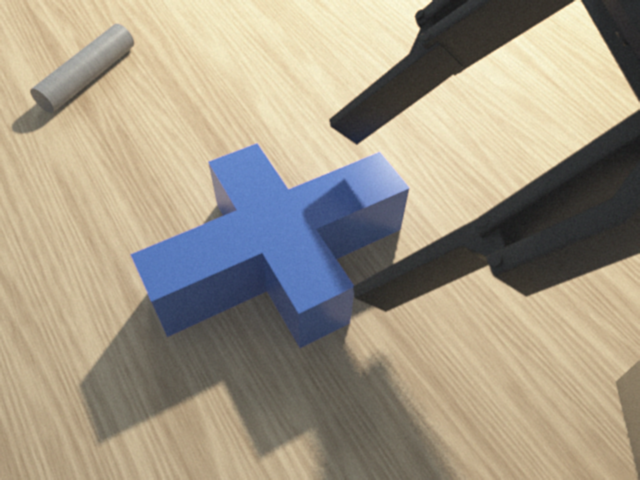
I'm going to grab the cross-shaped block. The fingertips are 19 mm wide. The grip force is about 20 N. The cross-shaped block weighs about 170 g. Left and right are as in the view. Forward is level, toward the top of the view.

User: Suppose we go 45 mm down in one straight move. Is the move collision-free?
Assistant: No
